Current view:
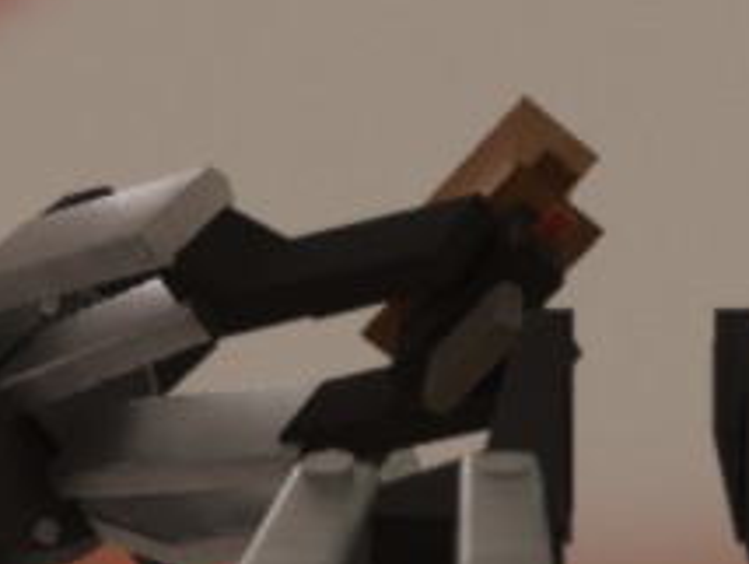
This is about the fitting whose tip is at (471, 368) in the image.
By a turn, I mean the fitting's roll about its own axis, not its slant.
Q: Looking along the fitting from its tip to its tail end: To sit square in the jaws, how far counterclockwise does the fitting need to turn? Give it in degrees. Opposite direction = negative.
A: -19
